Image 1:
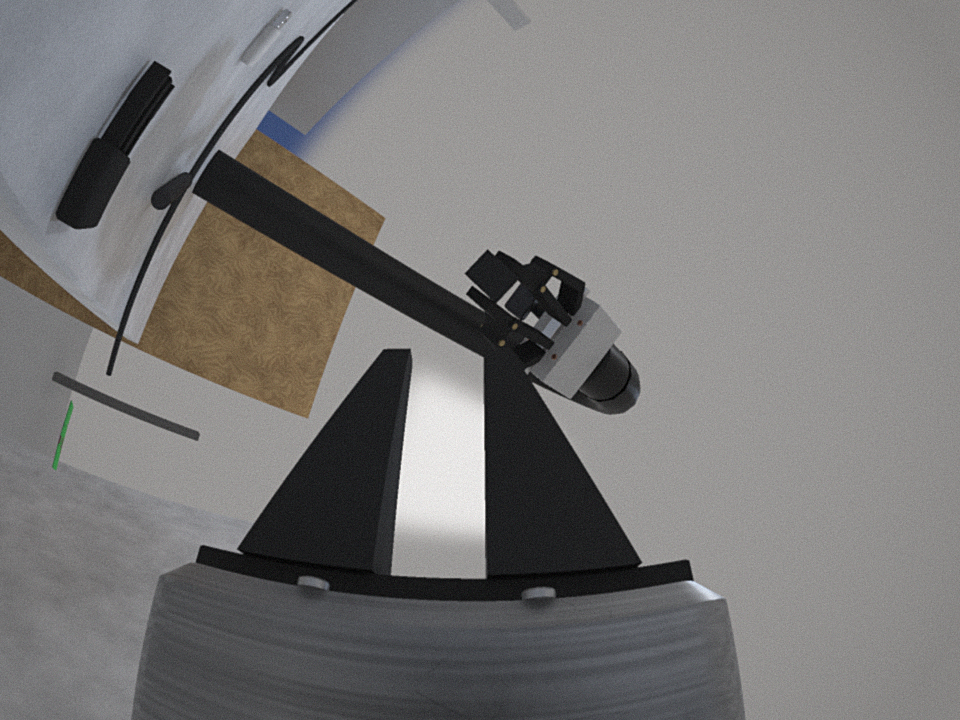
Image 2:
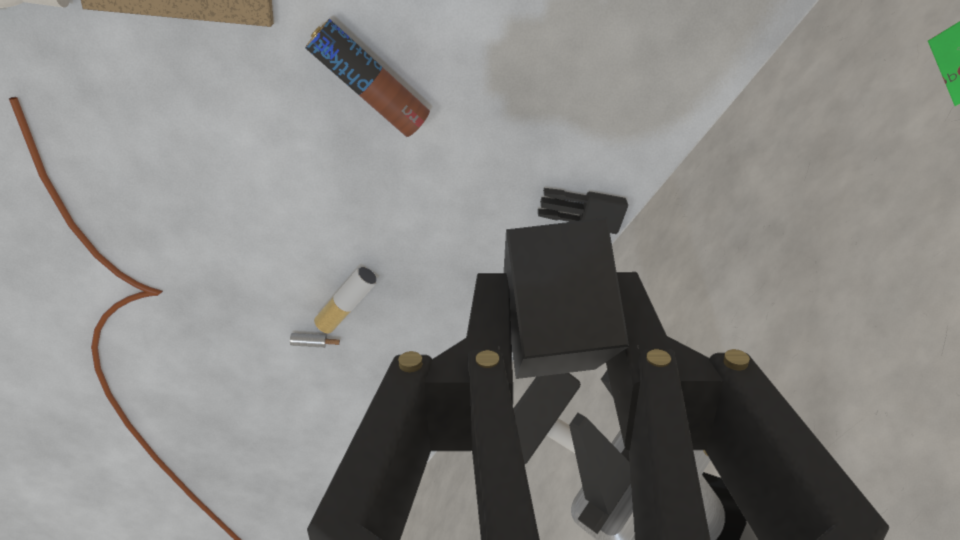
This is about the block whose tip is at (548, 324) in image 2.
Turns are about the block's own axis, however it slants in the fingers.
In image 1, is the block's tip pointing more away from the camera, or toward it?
Toward
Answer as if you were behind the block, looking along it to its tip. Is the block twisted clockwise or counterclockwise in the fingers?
Counterclockwise
